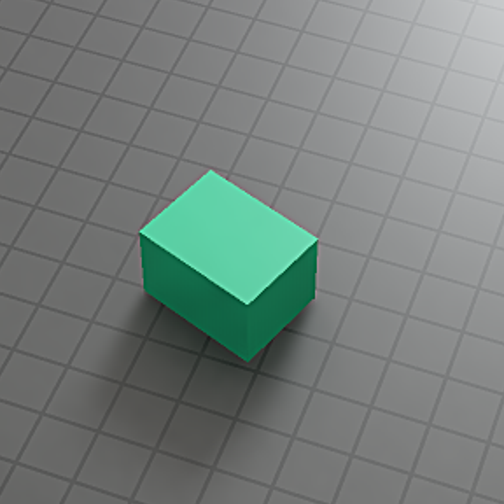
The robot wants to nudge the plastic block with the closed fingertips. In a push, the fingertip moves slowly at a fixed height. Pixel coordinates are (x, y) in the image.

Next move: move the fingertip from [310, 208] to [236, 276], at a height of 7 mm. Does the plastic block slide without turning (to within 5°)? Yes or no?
Yes
